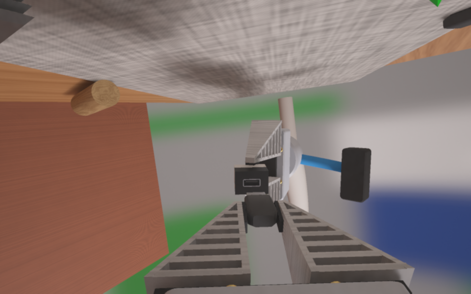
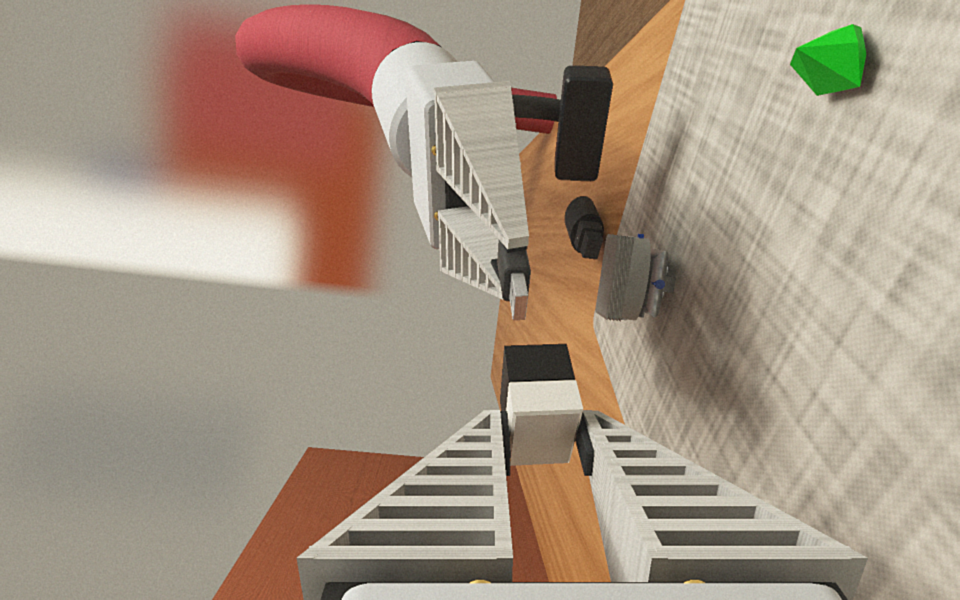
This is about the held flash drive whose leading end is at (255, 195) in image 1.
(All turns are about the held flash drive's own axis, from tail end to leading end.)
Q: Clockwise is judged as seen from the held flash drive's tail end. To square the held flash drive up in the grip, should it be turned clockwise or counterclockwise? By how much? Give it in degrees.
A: 0°
